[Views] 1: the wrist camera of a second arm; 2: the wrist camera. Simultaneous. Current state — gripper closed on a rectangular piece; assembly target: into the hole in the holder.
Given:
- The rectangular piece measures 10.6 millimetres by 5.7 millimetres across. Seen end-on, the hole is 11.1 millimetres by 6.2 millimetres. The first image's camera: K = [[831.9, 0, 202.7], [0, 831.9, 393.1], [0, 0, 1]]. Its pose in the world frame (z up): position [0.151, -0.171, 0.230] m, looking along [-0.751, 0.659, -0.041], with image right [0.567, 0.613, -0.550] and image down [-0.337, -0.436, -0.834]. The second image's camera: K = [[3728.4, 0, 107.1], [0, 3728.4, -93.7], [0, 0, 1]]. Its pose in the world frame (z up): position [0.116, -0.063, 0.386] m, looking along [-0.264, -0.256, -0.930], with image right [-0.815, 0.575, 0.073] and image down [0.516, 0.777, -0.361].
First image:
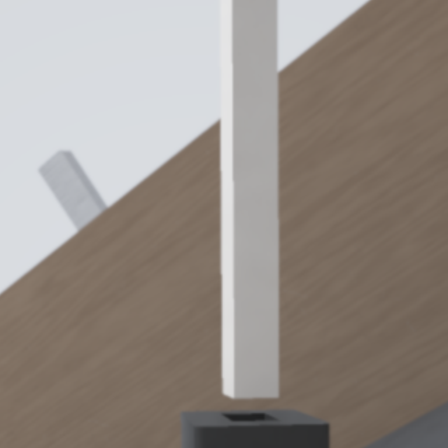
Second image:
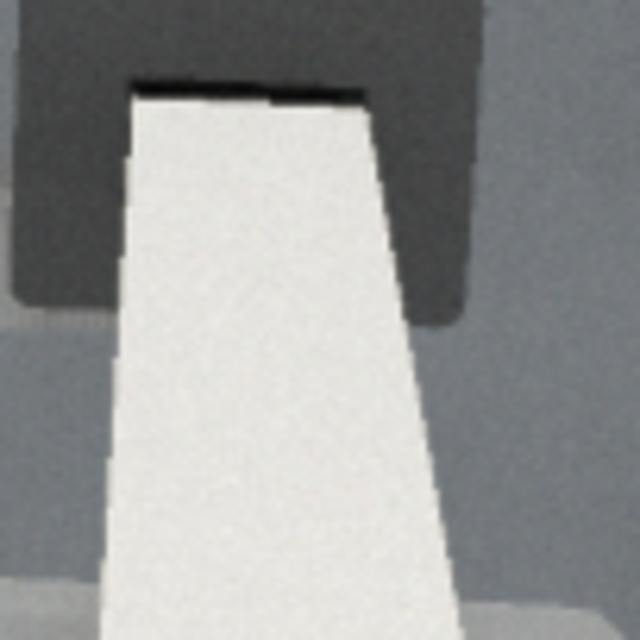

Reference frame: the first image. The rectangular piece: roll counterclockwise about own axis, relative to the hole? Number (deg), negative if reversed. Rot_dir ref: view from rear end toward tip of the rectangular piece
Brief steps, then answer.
Across its tip, its midline runs from (228, 395) to (270, 394)
Matched to the hole, that would run from (228, 395) to (270, 394)
So it's rolled about 0°
So: 0
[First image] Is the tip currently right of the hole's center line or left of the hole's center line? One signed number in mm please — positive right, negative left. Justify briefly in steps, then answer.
Tip at (249, 395), hole at (249, 417)
Gap along the axis ≈ 2.9 mm
Pushed straight in, it lands at (249, 417)
Its miss has a component of 0.4 px right
Scale that way ≈ 7.53 px/mm
Offset = 0.4 / 7.53 = 0.1 mm
So: 0.1
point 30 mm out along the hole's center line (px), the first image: (247, 188)
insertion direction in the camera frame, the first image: [0.01, 1.00, 0.06]
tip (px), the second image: (246, 164)
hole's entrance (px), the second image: (244, 146)
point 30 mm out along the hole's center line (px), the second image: (253, 343)
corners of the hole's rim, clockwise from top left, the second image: (128, 76), (366, 88), (359, 216), (123, 205)
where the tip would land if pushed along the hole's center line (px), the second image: (245, 148)
